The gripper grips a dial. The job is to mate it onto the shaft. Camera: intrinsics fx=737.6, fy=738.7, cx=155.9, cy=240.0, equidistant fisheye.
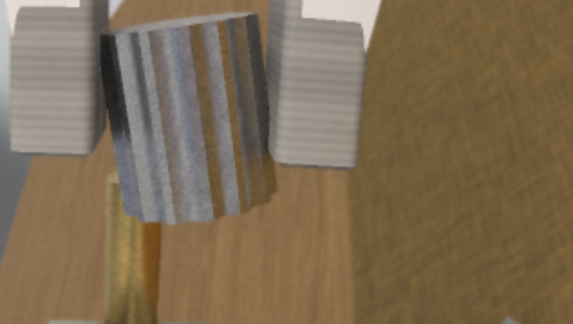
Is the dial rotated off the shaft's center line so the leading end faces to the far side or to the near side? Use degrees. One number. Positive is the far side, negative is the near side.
0.6

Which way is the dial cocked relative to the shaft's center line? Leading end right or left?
Right

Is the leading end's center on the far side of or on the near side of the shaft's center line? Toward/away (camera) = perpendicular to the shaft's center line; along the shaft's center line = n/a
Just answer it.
Near side

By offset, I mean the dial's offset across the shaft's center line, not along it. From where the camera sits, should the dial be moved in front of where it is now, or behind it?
behind

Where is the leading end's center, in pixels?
(200, 197)

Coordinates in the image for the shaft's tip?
(135, 178)

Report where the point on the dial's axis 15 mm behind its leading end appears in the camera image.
(182, 71)

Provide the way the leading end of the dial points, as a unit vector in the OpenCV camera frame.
[0.14, 0.93, 0.33]

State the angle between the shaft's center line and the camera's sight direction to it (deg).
75.6

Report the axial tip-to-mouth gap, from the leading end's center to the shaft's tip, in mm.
2.7

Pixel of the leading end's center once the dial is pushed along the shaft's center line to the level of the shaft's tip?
(198, 219)
